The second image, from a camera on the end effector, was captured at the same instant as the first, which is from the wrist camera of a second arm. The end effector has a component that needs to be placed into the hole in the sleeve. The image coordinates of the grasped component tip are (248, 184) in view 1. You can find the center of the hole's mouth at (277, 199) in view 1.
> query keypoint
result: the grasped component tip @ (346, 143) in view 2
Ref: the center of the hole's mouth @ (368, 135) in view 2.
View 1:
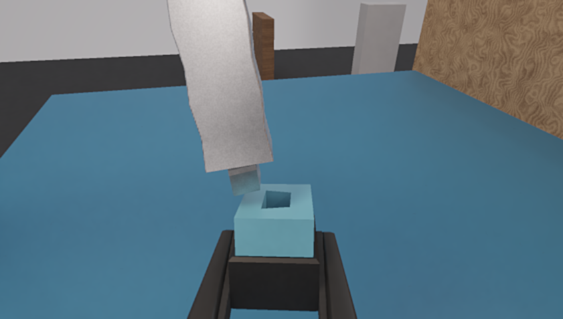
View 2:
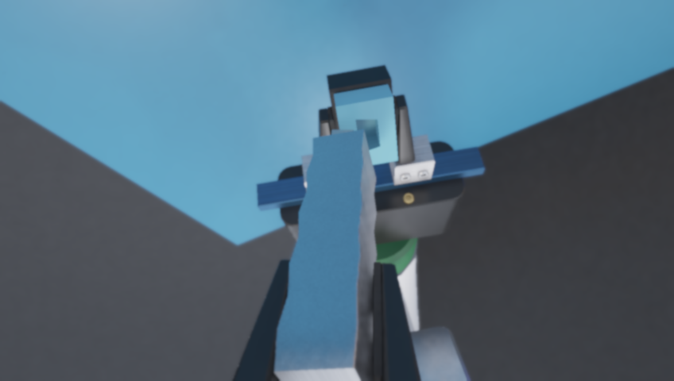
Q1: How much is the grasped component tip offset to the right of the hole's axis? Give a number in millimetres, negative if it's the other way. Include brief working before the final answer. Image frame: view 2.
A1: Tip at (346, 143), hole at (368, 135)
Gap along the axis ≈ 3.7 mm
Pushed straight in, it lands at (345, 137)
Its miss has a component of 22.6 px to the left
Scale that way ≈ 2.99 px/mm
Offset = 22.6 / 2.99 = 7.6 mm
So: -7.6
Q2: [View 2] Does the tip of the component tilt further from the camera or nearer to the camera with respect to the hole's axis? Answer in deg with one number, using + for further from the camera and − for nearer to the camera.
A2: -3
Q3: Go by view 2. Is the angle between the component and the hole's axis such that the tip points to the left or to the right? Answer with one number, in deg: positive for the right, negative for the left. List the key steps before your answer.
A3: Tip at (346, 143)
50 mm back along its center line: (336, 267)
If it were straight, that would be at (367, 254)
The difference has a component of 33.2 px to the left
At about 4.25 px/mm, that's 33.2 / 4.25 = 7.8 mm
Its tail end leans asin(7.8 / 50) = 9° that way, so its tip points to the right
So: 9
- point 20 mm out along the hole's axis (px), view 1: (276, 124)
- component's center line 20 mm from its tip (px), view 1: (233, 110)
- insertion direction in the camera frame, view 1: [0.00, 0.97, 0.25]
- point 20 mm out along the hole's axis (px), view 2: (377, 168)
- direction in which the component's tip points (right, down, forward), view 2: [0.07, -0.68, 0.73]
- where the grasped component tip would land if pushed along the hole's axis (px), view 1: (248, 198)
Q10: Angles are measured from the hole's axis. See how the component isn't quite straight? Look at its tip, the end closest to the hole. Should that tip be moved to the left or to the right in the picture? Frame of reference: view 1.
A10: Left
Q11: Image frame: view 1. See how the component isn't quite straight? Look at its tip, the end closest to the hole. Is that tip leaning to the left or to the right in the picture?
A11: Right
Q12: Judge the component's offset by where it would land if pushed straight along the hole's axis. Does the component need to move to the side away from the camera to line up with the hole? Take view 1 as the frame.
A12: No
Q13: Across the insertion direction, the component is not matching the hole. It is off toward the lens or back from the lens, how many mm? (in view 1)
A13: Back from the lens, 1.3 mm.
